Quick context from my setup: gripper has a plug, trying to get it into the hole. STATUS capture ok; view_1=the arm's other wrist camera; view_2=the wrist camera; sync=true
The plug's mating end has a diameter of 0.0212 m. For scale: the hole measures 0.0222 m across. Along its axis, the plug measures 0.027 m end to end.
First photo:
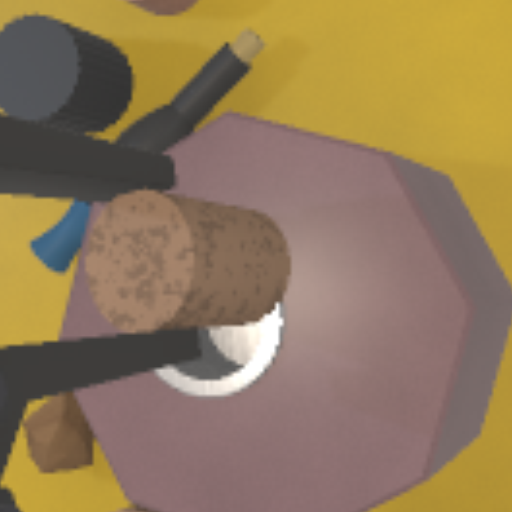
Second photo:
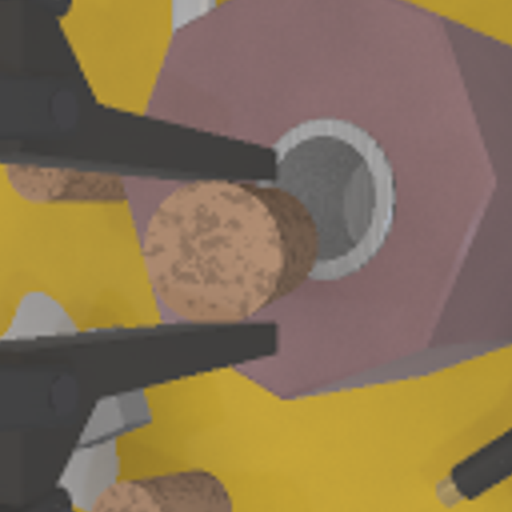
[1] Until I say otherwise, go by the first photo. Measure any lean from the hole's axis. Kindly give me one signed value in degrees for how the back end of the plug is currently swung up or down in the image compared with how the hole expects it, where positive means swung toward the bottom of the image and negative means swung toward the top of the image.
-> -3.1°

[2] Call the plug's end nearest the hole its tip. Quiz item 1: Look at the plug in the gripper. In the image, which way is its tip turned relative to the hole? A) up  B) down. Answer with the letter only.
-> B

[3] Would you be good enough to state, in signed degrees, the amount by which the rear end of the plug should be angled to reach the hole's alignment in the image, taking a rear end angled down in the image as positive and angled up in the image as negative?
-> +3.1°

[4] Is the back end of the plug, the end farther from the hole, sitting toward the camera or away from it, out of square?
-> Away from it

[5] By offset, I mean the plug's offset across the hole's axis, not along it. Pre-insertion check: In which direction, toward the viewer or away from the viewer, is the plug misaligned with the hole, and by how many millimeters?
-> Toward the viewer, 9 mm

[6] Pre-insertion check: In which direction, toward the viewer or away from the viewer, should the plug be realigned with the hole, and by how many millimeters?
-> Away from the viewer, 9 mm

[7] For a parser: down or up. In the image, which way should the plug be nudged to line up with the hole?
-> down
